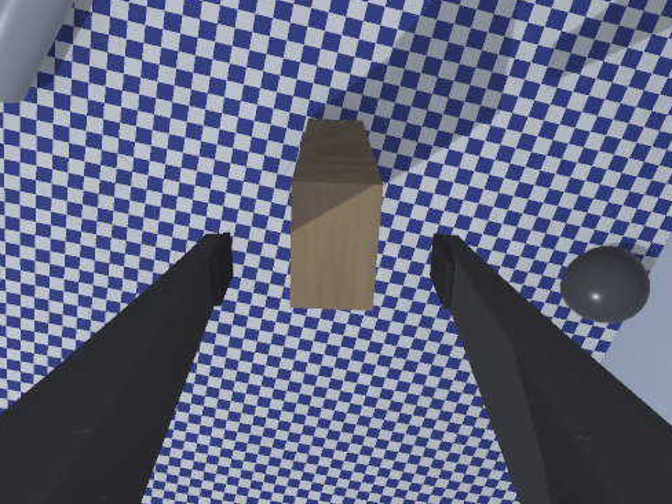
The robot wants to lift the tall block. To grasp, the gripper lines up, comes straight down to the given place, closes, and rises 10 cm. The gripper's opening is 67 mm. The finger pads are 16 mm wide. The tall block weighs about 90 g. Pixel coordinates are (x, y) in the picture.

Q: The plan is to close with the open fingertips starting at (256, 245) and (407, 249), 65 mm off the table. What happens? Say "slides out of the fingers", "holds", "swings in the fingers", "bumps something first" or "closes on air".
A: holds
